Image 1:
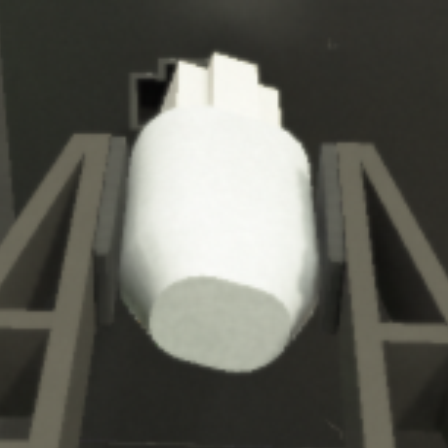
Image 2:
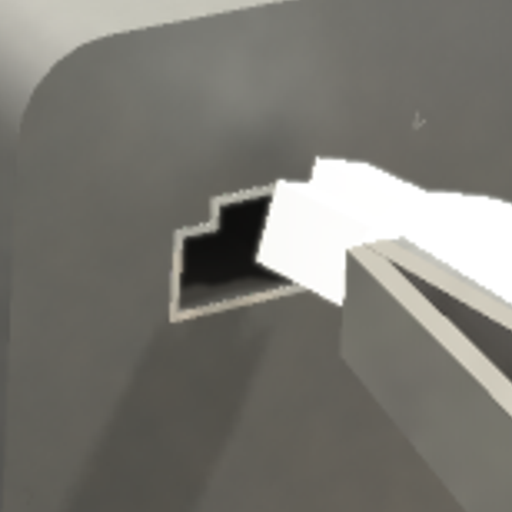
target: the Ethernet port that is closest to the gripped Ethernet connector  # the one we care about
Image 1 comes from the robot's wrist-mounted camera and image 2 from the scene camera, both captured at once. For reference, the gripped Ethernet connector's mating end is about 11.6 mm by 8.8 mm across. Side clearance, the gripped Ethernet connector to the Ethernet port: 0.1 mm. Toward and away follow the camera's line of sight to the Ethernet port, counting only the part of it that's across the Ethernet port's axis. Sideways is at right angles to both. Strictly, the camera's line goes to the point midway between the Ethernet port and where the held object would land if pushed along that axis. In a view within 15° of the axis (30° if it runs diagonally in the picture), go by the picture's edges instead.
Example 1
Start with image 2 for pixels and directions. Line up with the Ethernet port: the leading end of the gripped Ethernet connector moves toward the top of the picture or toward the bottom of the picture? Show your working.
Leading end at (322, 226), Ethernet port at (241, 260)
Gap along the axis ≈ 5.4 mm
Pushed straight in, it lands at (285, 199)
Its miss has a component of 75.5 px toward the top of the picture
Scale that way ≈ 12.34 px/mm
Offset = 75.5 / 12.34 = 6.1 mm
Answer: Down

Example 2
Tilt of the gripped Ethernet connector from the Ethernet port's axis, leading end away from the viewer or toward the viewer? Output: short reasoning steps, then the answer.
Leading end at (322, 226)
10 mm back along its center line: (397, 264)
If it were straight, that would be at (392, 278)
The difference has a component of 5.0 px toward the viewer
At about 9.1 px/mm, that's 5.0 / 9.1 = 0.5 mm
Its rear end leans asin(0.5 / 10) = 3° that way, so its leading end points away from the viewer
Answer: Away

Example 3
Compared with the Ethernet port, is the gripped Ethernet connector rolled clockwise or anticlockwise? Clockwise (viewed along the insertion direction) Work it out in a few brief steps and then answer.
Across its leading end, its midline runs from (308, 278) to (336, 173)
Matched to the Ethernet port, that would run from (321, 277) to (322, 174)
So it's rolled about 17° clockwise
Answer: Clockwise

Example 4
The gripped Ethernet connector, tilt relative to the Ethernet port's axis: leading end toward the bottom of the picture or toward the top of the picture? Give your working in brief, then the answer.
Leading end at (322, 226)
10 mm back along its center line: (397, 264)
If it were straight, that would be at (392, 278)
The difference has a component of 14.1 px toward the top of the picture
At about 12.9 px/mm, that's 14.1 / 12.9 = 1.1 mm
Its rear end leans asin(1.1 / 10) = 6° that way, so its leading end points toward the bottom of the picture
Answer: Down
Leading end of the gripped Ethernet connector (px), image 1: (219, 99)
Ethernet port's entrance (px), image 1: (187, 103)
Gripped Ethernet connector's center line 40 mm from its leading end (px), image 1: (220, 320)
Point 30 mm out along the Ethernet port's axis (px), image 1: (172, 278)
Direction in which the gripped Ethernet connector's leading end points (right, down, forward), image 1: [-0.02, -0.51, 0.86]
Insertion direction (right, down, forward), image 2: [-0.48, -0.46, 0.74]
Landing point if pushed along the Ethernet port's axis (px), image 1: (220, 72)

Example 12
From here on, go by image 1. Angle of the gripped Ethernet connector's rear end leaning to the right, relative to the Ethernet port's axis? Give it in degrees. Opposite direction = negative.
1
